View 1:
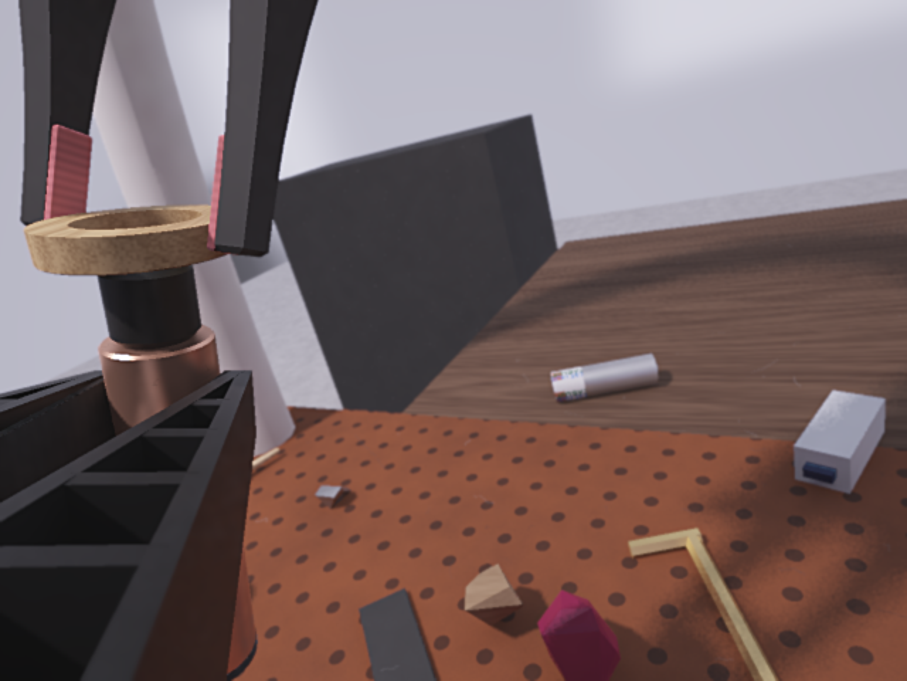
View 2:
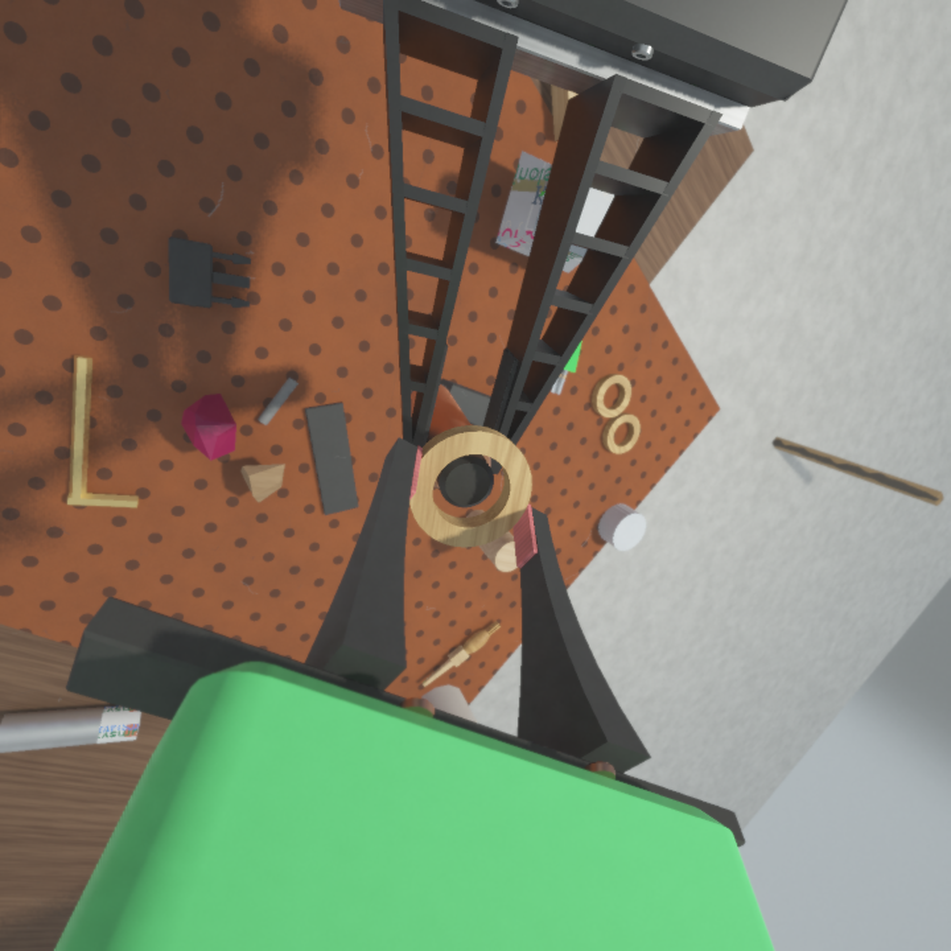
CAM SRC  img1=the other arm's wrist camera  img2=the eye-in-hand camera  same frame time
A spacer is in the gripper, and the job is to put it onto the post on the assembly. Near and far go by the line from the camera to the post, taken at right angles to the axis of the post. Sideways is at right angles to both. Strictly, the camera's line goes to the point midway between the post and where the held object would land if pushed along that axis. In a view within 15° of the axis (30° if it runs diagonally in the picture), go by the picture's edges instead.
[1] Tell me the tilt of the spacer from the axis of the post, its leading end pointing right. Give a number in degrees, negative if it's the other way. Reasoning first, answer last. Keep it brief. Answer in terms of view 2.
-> Leading end at (467,483)
10 mm back along its center line: (474,496)
If it were straight, that would be at (473,497)
The difference has a component of 1.3 px right
At about 3.58 px/mm, that's 1.3 / 3.58 = 0.4 mm
Its tail end leans asin(0.4 / 10) = 2° that way, so its leading end points left
So: -2
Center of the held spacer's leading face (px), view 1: (144,252)
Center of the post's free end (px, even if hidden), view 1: (145,261)
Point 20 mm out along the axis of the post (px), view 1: (126,155)
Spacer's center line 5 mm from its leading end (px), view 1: (139,226)
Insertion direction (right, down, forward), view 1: [-0.02, 0.94, 0.35]
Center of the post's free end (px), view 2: (467,484)
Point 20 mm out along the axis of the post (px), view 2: (481,513)
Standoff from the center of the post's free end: 2.0 mm
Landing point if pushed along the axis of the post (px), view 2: (466,480)
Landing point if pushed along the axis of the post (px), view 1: (146,262)

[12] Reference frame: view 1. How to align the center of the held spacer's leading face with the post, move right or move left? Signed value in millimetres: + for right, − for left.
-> -0.2
